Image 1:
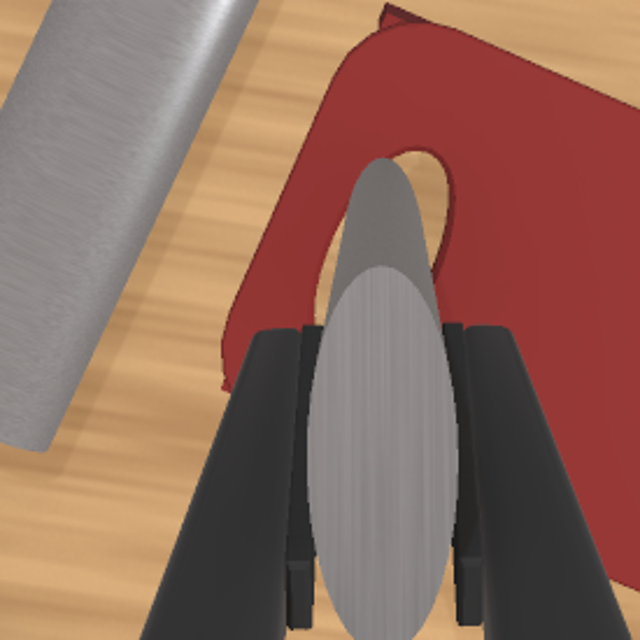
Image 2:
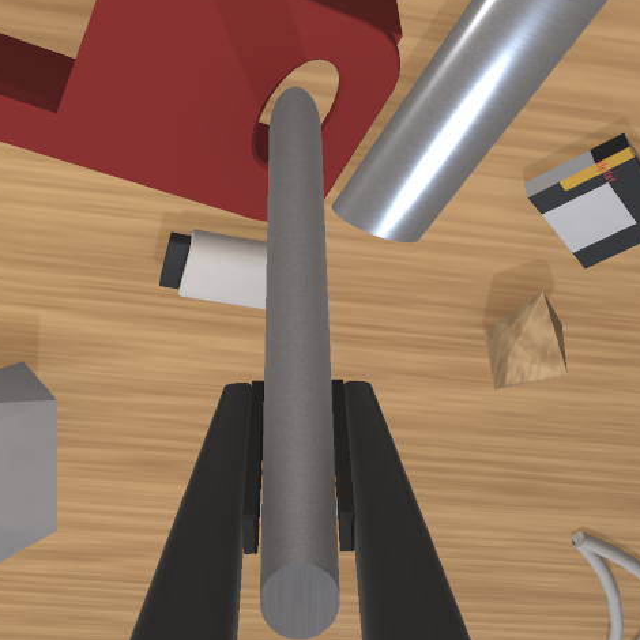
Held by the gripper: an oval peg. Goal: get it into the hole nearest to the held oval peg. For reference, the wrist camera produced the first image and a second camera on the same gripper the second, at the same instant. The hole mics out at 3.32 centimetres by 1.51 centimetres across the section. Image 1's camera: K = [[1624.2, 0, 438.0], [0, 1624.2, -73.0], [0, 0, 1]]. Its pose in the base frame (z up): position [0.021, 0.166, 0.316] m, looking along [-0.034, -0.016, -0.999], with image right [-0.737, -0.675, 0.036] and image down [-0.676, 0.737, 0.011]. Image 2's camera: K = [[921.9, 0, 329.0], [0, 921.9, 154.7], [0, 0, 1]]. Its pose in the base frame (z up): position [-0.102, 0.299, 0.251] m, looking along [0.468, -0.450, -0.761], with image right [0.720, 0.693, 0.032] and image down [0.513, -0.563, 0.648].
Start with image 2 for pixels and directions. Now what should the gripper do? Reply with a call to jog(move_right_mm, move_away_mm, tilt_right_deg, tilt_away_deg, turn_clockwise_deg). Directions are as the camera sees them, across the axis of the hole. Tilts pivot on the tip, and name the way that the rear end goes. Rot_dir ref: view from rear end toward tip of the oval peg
jog(0.3, -0.7, 0, -4, 24)
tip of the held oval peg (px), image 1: [383, 264]
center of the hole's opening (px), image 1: [381, 260]
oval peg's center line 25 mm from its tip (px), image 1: [383, 295]
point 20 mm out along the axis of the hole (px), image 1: [381, 292]
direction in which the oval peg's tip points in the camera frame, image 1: [-0.03, 0.06, 1.00]
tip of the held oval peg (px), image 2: [295, 137]
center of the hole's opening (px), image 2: [296, 117]
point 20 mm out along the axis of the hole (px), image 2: [296, 175]
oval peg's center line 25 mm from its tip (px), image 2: [296, 220]
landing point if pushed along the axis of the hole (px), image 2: [295, 119]
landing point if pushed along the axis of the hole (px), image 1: [383, 255]
